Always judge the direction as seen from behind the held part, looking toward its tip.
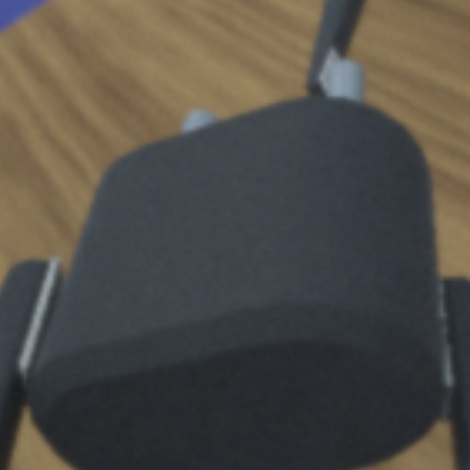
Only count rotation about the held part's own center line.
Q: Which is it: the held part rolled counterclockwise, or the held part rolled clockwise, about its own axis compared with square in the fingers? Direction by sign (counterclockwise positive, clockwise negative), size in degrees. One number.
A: 25
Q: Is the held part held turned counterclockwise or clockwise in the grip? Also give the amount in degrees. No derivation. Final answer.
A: Counterclockwise, 25°
